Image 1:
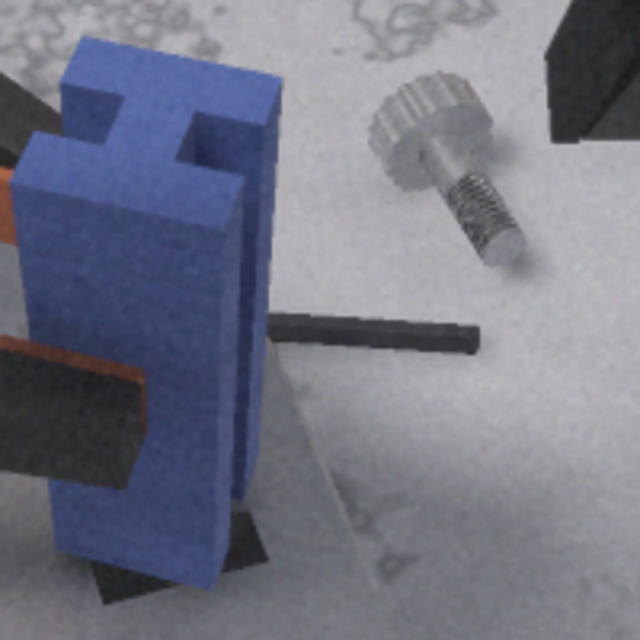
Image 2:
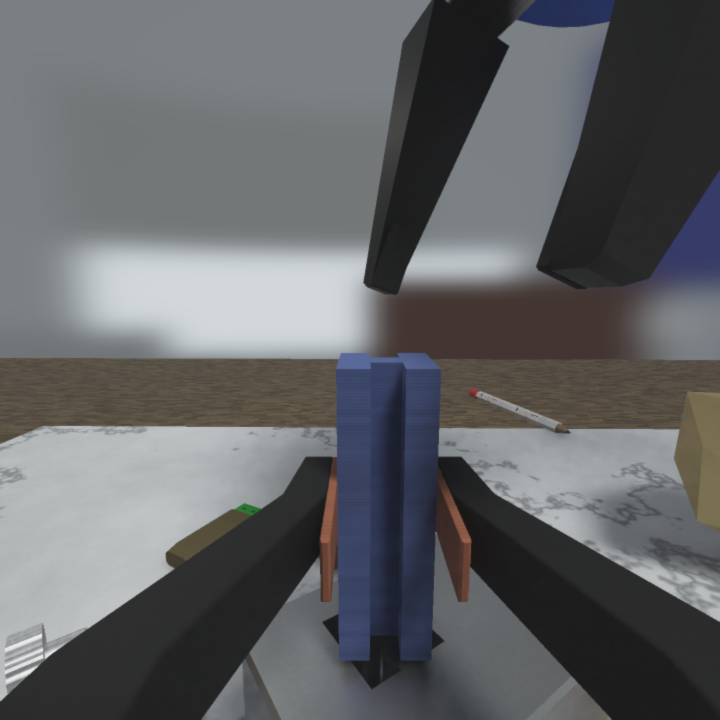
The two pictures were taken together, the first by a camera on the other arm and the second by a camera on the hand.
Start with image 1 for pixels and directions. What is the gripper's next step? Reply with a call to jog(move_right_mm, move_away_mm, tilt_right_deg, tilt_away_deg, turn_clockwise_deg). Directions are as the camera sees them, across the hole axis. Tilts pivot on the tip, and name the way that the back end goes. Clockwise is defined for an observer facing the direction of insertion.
jog(0.4, 0.1, 0, 0, -34)

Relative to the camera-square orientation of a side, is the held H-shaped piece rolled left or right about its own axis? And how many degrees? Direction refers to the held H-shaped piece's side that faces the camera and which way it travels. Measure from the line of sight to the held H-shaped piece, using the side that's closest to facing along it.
19 degrees left
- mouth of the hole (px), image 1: [162, 513]
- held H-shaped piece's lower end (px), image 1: [158, 503]
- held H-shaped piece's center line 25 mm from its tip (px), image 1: [155, 380]
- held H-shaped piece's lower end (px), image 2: [382, 623]
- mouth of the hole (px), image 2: [381, 631]
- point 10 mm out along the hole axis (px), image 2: [382, 593]
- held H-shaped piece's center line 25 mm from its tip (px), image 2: [383, 526]
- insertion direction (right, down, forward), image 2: [0.00, 0.99, 0.17]
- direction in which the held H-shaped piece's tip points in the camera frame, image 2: [0.00, 0.99, 0.17]
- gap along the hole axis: 2.3 mm
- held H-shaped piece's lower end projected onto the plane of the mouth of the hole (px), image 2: [382, 632]
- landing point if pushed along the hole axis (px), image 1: [159, 513]
